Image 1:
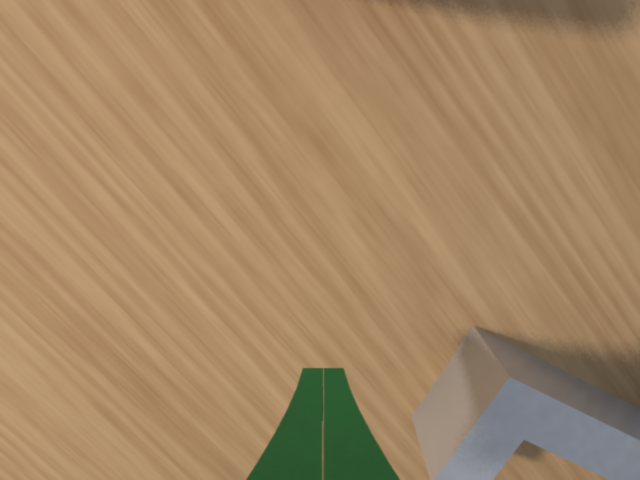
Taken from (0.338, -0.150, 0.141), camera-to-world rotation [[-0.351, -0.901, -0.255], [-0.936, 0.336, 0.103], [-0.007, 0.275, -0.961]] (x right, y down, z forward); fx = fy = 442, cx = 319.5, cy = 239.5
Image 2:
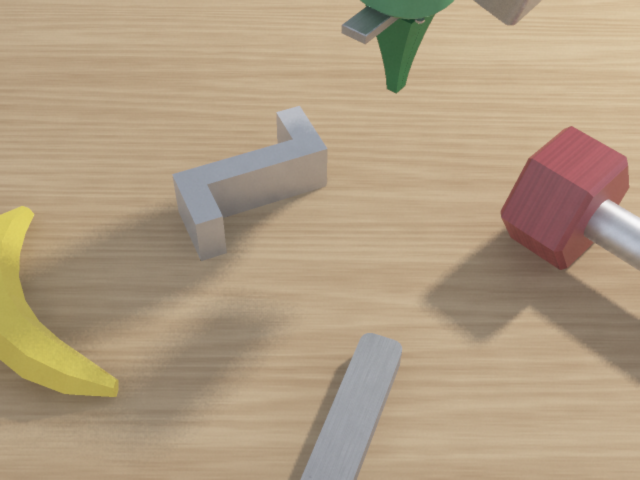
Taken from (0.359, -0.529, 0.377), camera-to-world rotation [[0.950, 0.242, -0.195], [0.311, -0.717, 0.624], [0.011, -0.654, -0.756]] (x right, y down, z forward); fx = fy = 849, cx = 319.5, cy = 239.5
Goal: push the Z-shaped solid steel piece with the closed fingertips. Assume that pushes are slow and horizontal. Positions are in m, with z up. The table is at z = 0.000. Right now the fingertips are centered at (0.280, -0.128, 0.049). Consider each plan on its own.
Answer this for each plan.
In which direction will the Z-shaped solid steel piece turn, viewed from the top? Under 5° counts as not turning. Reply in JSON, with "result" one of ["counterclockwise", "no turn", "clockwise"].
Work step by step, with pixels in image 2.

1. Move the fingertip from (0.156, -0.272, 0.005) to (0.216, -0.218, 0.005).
Center of mass: (252, 180)
Path: (111, 258) to (247, 216)
Looking along the push, its line passes 0.016 m right of the center of mass.
Pushing on the right turns it counterclockwise.
Answer: {"result": "counterclockwise"}

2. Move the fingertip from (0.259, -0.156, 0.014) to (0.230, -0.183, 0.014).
Center of mass: (252, 180)
Path: (347, 153) to (288, 171)
The line of the push goes through the center of mass.
That leaves almost no lever to turn it.
Answer: {"result": "no turn"}

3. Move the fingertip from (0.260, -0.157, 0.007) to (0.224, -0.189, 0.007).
Center of mass: (252, 180)
Path: (348, 162) to (275, 184)
Looking along the push, its line passes 0.001 m left of the center of mass.
That leaves almost no lever to turn it.
Answer: {"result": "no turn"}

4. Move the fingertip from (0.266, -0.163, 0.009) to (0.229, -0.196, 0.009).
Center of mass: (252, 180)
Path: (353, 168) to (279, 190)
Looking along the push, its line passes 0.009 m left of the center of mass.
Pushing on the left turns it clockwise.
Answer: {"result": "clockwise"}

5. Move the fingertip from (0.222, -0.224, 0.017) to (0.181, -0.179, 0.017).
Center of mass: (252, 180)
Path: (250, 211) to (215, 144)
Looking along the push, its line passes 0.010 m left of the center of mass.
Pushing on the left turns it clockwise.
Answer: {"result": "clockwise"}
